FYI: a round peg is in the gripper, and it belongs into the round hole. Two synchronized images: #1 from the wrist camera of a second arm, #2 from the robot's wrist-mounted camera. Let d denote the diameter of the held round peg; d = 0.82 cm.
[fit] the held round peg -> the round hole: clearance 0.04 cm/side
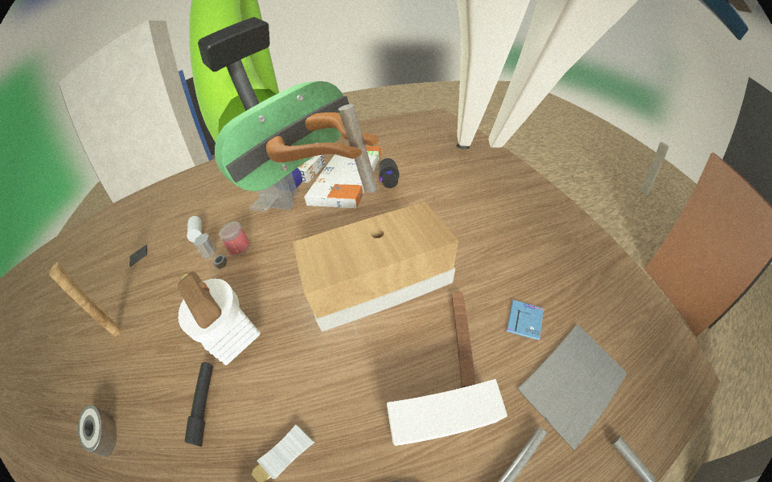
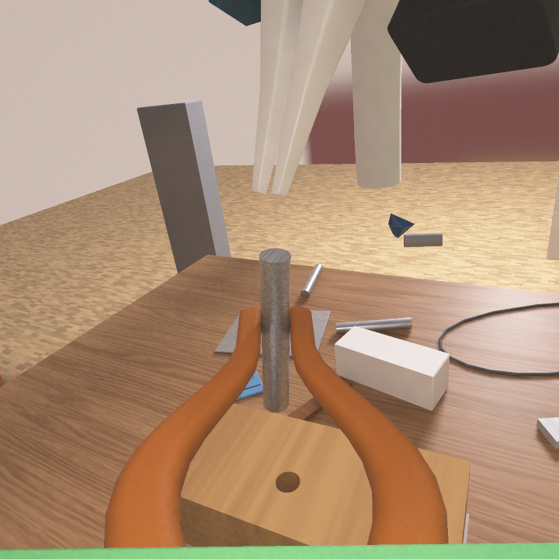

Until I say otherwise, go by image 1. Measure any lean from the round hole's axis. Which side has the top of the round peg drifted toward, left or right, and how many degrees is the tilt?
Left, 9°
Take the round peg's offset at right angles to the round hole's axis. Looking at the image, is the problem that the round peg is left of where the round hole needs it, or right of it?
It's left of it.
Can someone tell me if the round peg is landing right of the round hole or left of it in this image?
It's landing left of it.
